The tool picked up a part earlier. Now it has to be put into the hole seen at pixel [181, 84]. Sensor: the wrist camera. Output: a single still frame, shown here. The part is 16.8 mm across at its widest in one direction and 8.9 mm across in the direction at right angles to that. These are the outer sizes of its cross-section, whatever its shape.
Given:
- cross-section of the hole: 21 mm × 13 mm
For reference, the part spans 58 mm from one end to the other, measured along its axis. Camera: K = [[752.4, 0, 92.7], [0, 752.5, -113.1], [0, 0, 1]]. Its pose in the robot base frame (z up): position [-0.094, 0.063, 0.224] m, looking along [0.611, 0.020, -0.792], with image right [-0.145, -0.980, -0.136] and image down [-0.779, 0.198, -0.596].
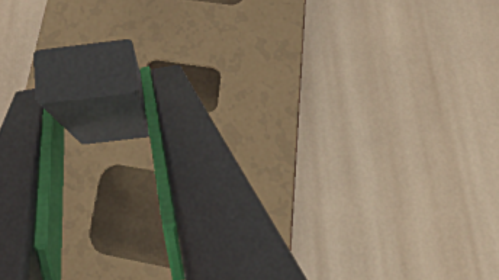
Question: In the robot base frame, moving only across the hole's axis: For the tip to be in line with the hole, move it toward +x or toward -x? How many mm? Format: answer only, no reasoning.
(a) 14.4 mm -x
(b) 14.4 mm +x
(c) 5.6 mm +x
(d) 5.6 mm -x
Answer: b

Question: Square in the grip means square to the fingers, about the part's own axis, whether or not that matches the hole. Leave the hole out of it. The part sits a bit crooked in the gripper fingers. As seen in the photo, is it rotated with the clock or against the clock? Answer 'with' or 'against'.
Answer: with

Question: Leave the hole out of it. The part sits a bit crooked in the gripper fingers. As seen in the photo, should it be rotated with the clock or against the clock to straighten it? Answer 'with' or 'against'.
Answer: against

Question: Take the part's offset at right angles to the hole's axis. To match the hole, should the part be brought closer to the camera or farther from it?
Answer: Farther

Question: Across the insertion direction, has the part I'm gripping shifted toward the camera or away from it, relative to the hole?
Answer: It has shifted toward the camera.

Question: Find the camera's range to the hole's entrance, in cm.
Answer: 21.6 cm

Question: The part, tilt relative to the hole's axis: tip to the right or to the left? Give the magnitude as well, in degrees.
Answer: left, 1°

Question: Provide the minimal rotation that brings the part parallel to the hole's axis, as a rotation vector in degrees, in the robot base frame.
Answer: [-1, 7, 0]

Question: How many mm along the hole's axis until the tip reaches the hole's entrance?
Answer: 29.1 mm

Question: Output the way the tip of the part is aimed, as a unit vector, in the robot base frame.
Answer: [0.21, 0.00, -0.98]

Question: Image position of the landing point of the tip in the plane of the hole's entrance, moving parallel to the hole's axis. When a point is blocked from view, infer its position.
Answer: (128, 150)

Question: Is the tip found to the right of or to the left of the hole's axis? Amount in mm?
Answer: left, 19.0 mm

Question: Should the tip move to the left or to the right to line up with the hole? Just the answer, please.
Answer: right

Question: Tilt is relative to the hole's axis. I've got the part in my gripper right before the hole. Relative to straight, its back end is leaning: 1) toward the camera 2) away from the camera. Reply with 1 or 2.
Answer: 1

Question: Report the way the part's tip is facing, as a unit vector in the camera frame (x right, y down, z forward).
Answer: [0.11, 0.42, 0.90]

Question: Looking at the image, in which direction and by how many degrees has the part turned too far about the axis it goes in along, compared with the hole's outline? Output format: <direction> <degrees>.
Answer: counterclockwise 16

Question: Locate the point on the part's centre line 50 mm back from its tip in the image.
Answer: (90, 80)

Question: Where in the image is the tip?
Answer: (113, 121)
